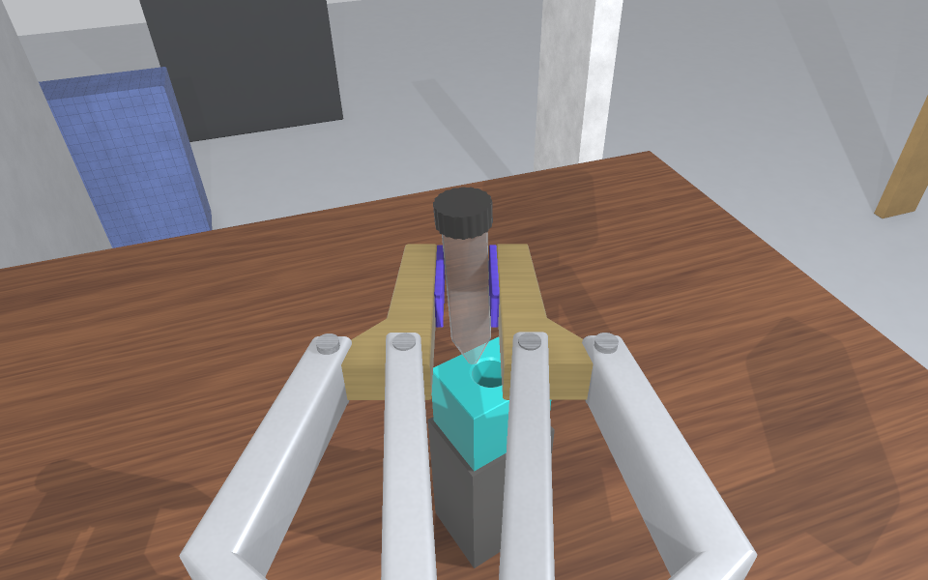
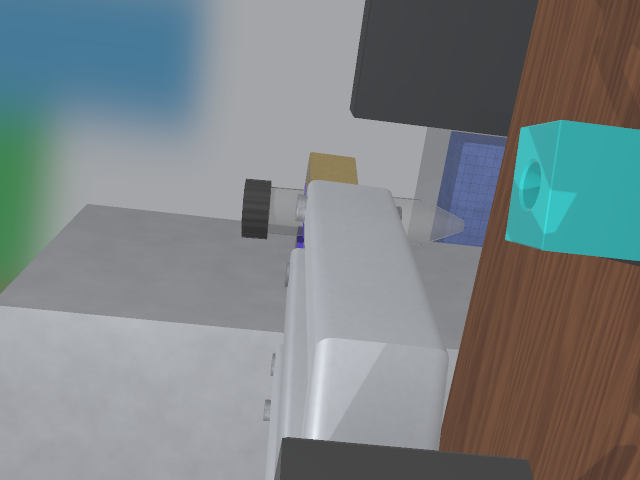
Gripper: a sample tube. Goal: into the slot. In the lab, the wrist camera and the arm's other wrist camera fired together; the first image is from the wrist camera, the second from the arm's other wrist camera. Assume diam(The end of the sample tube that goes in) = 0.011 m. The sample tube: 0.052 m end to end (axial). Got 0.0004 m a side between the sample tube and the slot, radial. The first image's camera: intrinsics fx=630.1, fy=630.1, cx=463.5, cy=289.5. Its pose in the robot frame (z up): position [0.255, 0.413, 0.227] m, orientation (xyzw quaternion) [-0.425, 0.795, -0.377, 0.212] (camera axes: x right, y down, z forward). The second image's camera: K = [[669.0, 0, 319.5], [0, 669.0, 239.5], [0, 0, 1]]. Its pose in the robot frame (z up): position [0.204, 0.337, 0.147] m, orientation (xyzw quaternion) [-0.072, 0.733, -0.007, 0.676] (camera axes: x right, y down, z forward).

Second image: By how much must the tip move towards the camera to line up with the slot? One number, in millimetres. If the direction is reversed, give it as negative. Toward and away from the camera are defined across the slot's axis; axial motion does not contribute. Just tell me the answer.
-7.6
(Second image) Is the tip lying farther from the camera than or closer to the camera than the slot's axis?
Closer
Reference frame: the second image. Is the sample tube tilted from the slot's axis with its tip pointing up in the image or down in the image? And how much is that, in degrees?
Up, 1.8 deg
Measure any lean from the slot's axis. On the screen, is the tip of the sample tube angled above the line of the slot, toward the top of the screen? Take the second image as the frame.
Yes
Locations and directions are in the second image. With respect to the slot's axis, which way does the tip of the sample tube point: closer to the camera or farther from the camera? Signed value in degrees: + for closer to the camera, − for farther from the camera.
+1.1
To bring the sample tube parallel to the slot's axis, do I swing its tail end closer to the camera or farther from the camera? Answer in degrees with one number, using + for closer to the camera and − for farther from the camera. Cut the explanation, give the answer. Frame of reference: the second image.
+1.1
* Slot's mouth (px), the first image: x=490, y=372
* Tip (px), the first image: x=472, y=360
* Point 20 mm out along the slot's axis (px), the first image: x=490, y=324
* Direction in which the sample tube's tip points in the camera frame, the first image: [0.05, 0.78, 0.63]
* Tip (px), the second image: x=462, y=225
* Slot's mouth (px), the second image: x=529, y=185
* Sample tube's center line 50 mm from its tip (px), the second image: x=251, y=208
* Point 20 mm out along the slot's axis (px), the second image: x=451, y=175
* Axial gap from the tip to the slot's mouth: 17.8 mm
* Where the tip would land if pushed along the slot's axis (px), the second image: x=535, y=233
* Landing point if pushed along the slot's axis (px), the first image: x=473, y=403
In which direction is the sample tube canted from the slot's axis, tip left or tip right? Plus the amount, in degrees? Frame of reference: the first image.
Right, 2.1 deg
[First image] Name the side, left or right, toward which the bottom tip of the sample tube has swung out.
right
